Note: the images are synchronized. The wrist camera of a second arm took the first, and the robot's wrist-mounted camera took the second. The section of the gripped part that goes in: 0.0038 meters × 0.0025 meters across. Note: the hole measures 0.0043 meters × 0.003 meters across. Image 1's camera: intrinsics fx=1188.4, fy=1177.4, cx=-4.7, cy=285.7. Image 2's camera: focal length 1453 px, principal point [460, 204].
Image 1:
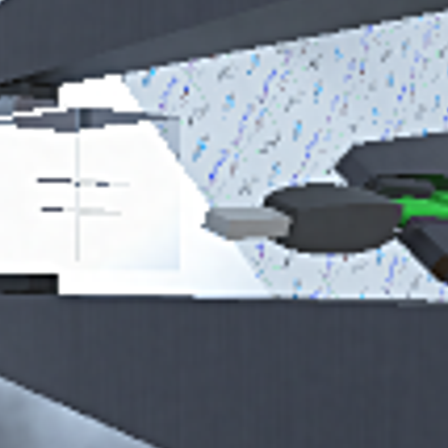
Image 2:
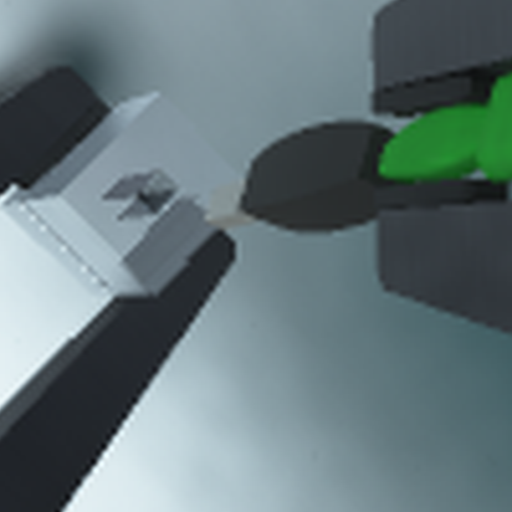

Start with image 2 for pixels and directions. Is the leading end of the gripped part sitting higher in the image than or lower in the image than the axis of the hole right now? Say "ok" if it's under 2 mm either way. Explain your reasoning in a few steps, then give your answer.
Tip at [218, 209], hole at [158, 192]
Gap along the axis ≈ 14.4 mm
Pushed straight in, it lands at [166, 214]
Its miss has a component of 22.5 px down in the image
Scale that way ≈ 8.71 px/mm
Offset = 22.5 / 8.71 = 2.6 mm
=> Lower

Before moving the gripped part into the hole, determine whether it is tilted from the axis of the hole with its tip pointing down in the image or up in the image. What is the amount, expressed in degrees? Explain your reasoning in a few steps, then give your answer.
Tip at [218, 209]
50 mm back along its center line: [475, 136]
If it were straight, that would be at [485, 182]
The difference has a component of 46.3 px up in the image
At about 12.81 px/mm, that's 46.3 / 12.81 = 3.6 mm
Its back end leans asin(3.6 / 50) = 4° that way, so its tip points down in the image
=> 4° down

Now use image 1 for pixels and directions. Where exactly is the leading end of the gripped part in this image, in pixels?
[215, 224]

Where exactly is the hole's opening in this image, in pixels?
[119, 198]

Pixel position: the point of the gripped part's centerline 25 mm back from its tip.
[335, 218]

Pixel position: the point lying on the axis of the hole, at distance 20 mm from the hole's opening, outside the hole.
[238, 206]

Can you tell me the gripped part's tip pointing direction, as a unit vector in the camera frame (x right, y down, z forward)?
[-0.74, 0.07, -0.67]

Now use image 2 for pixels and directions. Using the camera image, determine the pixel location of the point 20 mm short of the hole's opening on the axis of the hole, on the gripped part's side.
[232, 182]

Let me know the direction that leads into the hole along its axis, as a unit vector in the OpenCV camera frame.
[-0.56, 0.04, 0.83]

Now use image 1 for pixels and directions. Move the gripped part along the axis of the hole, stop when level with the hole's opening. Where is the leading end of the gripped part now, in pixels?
[127, 220]

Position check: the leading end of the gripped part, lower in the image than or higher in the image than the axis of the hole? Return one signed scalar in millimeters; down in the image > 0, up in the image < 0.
2.3

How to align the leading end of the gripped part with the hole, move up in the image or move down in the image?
Up

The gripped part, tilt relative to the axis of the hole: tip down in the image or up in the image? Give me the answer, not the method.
Down

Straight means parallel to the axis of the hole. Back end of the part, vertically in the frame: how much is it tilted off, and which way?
3°, up
